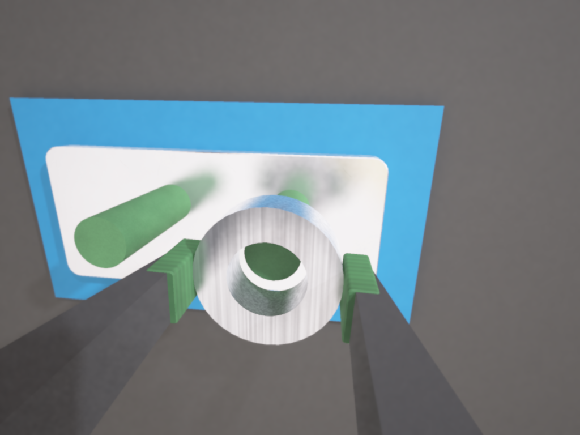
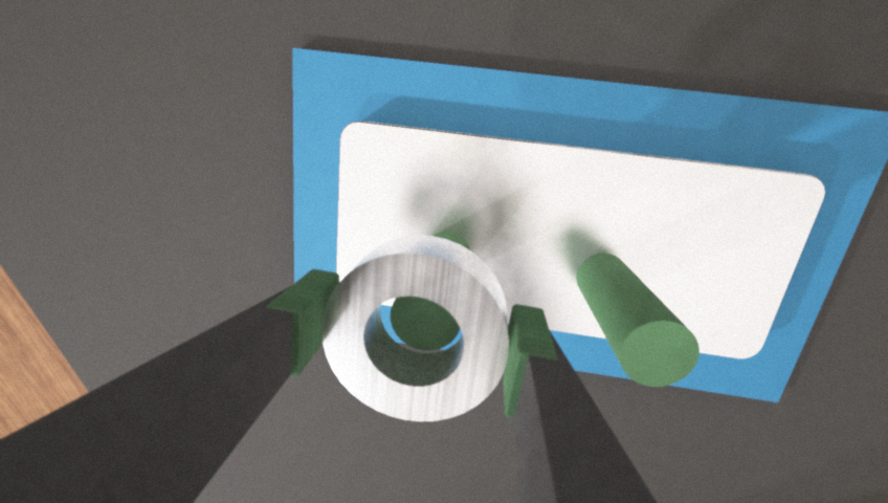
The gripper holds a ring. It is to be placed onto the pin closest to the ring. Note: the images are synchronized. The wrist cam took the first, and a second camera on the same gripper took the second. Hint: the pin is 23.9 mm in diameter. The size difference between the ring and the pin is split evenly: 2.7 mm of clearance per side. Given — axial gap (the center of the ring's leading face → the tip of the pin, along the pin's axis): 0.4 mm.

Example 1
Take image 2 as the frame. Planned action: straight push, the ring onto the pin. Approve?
Yes. It's lined up and straight, so slide it straight on.
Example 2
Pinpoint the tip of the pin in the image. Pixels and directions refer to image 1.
(272, 254)
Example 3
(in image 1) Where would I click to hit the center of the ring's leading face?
(274, 259)
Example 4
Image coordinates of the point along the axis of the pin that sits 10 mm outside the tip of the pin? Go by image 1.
(268, 265)
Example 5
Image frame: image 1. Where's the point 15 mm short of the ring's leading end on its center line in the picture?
(268, 276)
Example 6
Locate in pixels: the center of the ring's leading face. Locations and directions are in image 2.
(423, 314)
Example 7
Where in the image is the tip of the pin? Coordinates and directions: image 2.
(425, 318)
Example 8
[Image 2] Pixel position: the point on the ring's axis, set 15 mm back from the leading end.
(415, 337)
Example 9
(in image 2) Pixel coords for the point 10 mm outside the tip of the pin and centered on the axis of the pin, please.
(420, 333)
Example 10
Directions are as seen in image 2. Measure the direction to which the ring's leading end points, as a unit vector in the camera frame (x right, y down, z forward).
[0.12, -0.30, 0.95]
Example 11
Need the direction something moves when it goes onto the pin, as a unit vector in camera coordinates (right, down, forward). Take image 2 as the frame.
[0.11, -0.30, 0.95]
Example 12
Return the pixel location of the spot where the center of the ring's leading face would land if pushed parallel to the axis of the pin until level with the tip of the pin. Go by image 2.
(423, 313)
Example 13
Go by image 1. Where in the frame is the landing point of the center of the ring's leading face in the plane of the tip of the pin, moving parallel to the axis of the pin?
(274, 258)
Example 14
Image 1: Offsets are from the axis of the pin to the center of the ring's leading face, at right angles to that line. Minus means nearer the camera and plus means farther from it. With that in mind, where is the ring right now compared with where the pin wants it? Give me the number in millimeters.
+1.5 mm
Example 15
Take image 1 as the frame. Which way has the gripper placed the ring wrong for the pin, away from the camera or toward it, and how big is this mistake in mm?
Away from the camera, 1.5 mm.
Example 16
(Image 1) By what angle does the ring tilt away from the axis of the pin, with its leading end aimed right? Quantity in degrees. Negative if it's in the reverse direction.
0
